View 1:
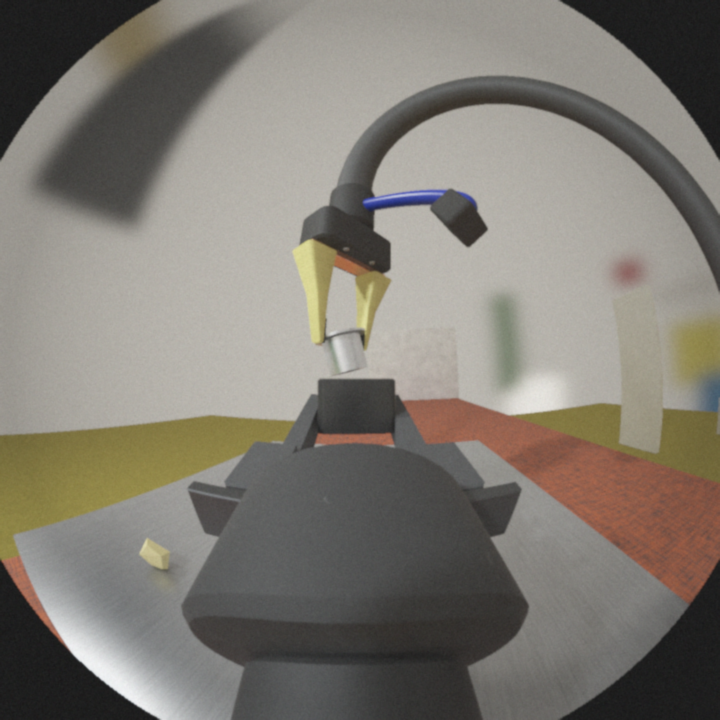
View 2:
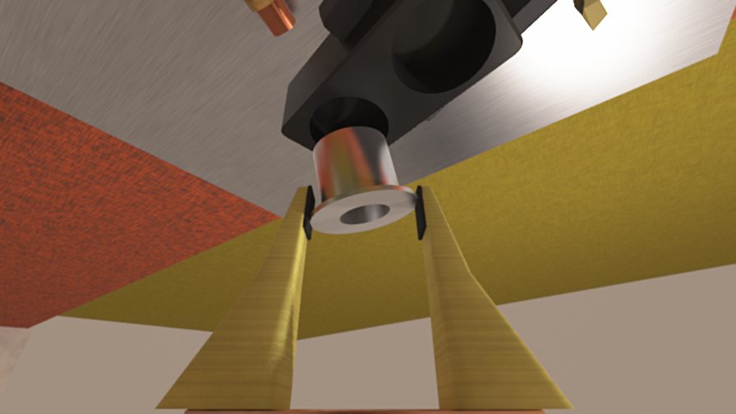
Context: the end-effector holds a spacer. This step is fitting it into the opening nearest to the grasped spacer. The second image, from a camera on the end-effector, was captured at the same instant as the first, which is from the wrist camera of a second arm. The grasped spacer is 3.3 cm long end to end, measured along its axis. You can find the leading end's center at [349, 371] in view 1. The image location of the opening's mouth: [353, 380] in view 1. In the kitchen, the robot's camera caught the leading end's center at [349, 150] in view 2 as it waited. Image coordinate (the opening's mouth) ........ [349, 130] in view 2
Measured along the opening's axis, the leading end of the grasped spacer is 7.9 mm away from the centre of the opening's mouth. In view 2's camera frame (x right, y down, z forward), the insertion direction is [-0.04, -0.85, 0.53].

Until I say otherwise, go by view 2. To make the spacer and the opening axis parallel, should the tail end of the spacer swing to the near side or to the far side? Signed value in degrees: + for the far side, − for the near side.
-10
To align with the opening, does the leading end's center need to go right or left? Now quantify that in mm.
Left, 0.1 mm
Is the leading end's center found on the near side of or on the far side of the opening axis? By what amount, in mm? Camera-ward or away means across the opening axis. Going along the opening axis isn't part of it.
Far side, 5.1 mm
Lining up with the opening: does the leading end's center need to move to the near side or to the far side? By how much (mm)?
Near side, 5.1 mm
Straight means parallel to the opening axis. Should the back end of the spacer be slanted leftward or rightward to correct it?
It should be slanted leftward.
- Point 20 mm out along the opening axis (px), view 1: [353, 357]
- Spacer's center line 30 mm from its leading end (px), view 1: [340, 338]
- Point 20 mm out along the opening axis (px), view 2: [350, 163]
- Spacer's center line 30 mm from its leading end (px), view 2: [363, 209]
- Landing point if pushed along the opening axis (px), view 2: [349, 138]
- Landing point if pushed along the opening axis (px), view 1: [349, 380]
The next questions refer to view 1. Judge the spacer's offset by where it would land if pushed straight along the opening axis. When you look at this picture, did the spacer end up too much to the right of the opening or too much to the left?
left
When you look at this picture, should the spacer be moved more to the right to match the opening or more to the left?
right
